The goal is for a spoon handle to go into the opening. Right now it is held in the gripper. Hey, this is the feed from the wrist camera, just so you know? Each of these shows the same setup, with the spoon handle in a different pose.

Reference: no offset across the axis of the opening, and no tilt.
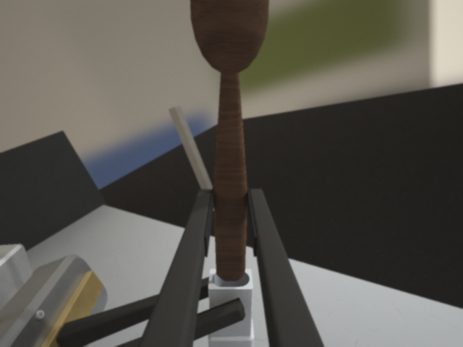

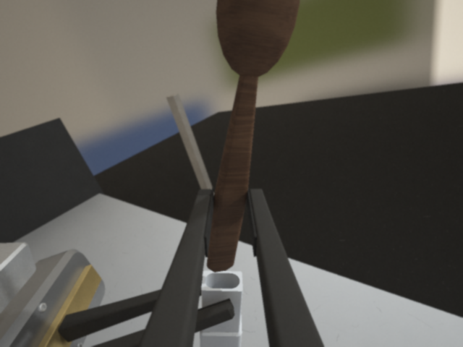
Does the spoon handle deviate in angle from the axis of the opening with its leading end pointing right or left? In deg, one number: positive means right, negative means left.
-5.0
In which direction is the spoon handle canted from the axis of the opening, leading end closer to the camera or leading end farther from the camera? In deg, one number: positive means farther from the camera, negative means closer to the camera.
5.4
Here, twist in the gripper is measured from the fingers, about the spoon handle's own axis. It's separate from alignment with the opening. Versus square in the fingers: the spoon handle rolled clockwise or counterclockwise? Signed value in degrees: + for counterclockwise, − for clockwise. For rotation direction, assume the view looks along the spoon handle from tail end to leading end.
15.7
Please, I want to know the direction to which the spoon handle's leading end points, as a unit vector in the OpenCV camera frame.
[-0.13, 0.86, 0.49]

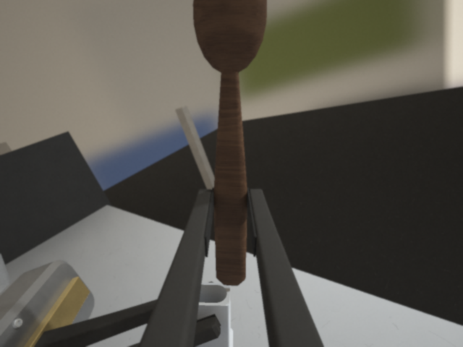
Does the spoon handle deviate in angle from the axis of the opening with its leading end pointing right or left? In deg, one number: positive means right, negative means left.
-0.2
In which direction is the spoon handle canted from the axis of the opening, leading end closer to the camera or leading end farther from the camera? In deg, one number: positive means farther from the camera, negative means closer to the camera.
-4.0
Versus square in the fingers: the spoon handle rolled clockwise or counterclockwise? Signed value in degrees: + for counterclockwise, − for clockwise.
-6.4
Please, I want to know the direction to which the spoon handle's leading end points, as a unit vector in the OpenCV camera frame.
[0.00, 0.95, 0.31]

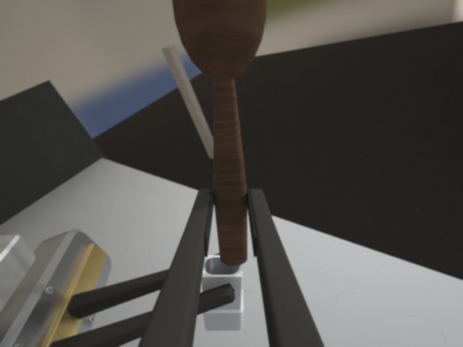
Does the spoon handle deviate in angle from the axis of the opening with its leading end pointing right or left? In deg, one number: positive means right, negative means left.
2.2
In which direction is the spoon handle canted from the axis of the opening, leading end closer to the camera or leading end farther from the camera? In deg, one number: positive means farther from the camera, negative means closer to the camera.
0.0
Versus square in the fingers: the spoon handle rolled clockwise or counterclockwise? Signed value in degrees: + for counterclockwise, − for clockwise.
0.0
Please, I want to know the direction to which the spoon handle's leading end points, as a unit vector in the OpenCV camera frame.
[0.04, 0.82, 0.57]

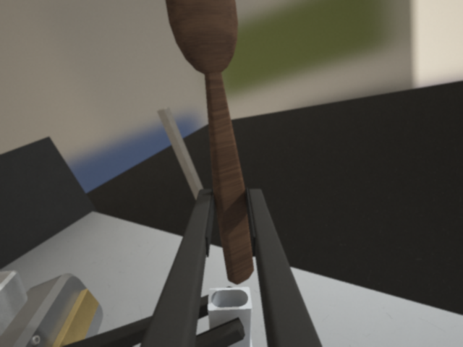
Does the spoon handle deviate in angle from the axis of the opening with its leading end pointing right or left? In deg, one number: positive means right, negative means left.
7.0
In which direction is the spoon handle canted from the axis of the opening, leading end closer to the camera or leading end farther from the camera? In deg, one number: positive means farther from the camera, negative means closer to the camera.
-1.4
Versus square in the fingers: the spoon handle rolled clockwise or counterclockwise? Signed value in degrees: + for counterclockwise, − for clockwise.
30.0
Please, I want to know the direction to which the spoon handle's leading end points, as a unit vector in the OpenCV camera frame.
[0.12, 0.93, 0.35]

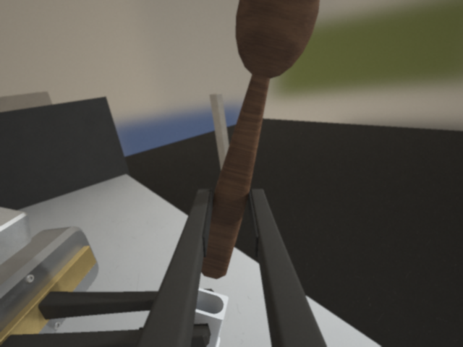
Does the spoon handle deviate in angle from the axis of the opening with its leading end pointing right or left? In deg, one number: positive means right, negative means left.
-1.9
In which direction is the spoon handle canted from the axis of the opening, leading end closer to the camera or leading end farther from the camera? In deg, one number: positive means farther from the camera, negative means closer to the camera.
-1.3
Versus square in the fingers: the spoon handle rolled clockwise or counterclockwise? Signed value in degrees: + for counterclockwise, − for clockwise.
-7.0
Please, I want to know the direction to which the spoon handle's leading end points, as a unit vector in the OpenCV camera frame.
[-0.22, 0.90, 0.39]

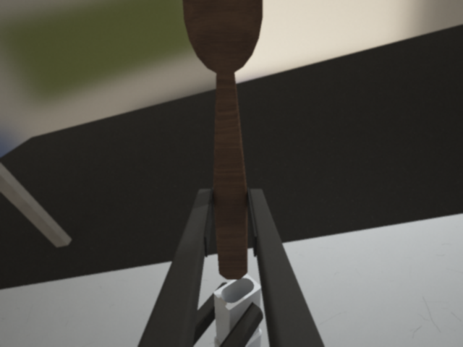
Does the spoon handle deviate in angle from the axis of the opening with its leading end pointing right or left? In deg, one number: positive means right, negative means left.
1.0
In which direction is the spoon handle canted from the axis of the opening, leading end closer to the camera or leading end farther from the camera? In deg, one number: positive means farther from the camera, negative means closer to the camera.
0.7
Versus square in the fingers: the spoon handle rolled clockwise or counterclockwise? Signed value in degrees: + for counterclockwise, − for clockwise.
0.0
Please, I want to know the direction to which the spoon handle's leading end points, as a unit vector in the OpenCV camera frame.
[0.03, 0.92, 0.39]

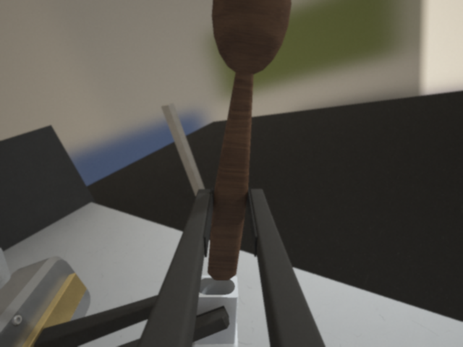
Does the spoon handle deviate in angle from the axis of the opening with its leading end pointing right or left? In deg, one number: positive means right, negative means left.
-3.7
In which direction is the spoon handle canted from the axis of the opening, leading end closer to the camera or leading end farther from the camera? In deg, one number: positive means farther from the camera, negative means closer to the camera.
0.3
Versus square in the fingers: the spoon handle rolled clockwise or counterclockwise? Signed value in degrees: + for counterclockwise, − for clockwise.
3.6
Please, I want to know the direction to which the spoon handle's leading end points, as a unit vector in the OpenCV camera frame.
[-0.10, 0.92, 0.38]
